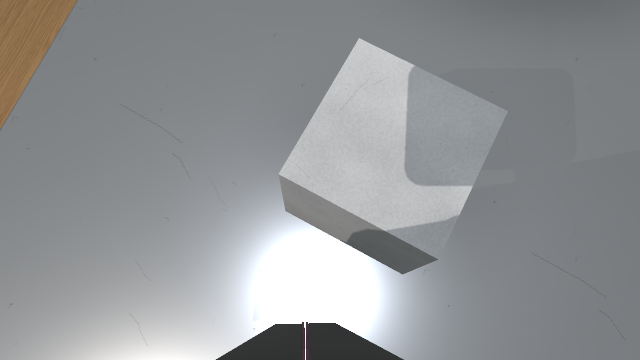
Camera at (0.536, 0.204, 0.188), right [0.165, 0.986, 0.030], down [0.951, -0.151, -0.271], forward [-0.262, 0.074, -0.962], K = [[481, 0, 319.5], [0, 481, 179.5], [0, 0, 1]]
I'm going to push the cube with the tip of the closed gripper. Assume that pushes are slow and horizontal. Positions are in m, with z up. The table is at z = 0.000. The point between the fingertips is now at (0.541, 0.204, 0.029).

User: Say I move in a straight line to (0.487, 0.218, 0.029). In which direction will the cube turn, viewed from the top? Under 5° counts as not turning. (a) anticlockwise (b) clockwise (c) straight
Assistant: b

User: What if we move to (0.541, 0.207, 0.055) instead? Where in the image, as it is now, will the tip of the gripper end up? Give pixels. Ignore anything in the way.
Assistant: (318, 330)

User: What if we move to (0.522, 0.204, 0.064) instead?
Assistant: (293, 257)

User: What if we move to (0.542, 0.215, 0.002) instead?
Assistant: (335, 325)
